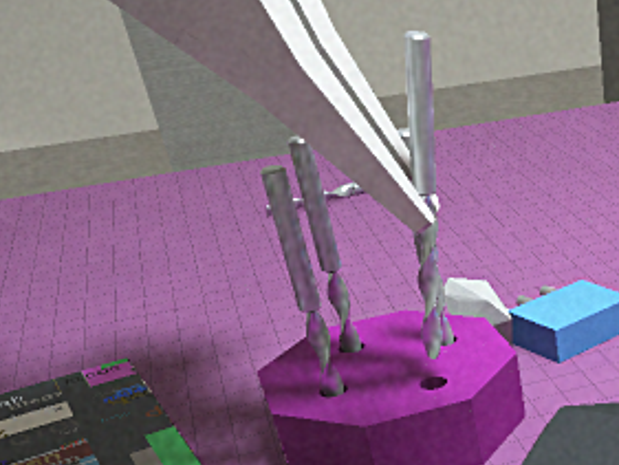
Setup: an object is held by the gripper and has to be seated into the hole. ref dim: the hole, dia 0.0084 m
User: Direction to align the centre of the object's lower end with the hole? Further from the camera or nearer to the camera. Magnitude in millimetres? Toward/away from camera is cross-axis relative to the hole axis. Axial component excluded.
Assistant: 3 mm nearer
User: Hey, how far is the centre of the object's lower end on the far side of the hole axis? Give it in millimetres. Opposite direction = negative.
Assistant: 3
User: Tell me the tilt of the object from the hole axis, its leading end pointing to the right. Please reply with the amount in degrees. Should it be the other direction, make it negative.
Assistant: -8
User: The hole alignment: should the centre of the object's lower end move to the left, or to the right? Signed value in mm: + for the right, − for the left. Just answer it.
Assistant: -1
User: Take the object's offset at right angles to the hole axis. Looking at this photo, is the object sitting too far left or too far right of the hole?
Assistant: It's sitting too far right.
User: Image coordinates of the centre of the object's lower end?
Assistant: (432, 354)
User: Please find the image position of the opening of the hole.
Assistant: (433, 383)
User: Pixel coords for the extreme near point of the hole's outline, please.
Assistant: (434, 389)
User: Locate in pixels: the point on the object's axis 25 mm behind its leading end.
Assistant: (428, 272)
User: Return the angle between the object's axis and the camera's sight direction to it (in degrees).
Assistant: 64
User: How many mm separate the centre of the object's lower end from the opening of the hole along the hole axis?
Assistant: 8 mm
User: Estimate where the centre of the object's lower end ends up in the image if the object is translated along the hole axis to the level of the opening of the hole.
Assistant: (437, 378)
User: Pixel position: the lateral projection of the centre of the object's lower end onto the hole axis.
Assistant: (428, 359)
